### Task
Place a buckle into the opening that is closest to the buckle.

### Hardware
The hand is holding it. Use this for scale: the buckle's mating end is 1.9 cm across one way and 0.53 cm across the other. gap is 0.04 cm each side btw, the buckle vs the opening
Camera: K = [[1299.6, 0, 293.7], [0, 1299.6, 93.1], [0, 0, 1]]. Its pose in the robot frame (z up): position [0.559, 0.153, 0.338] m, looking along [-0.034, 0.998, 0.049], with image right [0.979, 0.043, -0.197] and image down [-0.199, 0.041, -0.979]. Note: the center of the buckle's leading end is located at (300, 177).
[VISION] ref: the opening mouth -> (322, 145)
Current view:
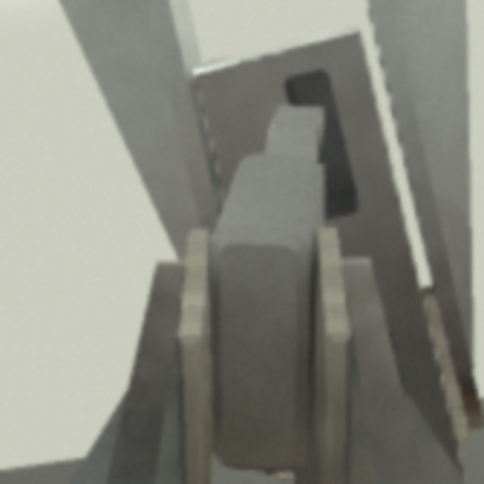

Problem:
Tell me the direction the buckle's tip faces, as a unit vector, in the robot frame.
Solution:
[0.12, 0.94, 0.33]

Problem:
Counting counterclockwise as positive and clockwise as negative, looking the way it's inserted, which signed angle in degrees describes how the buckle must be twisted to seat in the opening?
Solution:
15°

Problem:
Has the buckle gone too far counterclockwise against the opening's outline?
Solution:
No

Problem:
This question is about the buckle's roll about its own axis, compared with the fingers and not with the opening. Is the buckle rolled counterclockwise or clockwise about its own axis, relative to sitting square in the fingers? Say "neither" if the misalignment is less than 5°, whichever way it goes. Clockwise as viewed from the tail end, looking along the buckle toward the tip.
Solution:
neither

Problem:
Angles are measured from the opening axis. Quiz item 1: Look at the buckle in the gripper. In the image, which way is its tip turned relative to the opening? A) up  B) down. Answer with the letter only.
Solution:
A

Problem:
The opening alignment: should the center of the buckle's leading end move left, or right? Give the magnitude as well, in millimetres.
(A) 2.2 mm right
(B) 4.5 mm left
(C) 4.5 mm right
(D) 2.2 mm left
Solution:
A

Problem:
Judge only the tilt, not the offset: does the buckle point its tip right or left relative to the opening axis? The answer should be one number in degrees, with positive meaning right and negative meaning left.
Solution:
3

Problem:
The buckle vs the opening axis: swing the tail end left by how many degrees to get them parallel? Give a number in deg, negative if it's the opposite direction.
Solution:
-3
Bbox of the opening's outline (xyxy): [282, 67, 361, 222]
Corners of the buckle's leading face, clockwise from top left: (277, 105), (325, 107), (323, 247), (277, 245)
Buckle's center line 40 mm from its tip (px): (259, 352)
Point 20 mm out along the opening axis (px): (320, 168)
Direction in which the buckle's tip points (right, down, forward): [0.09, -0.31, 0.95]

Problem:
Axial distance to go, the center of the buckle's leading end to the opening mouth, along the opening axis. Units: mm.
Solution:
Unclear when looking along the axis: roughly 10 to 28 mm. A look from the side would help.
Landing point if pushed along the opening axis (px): (305, 148)
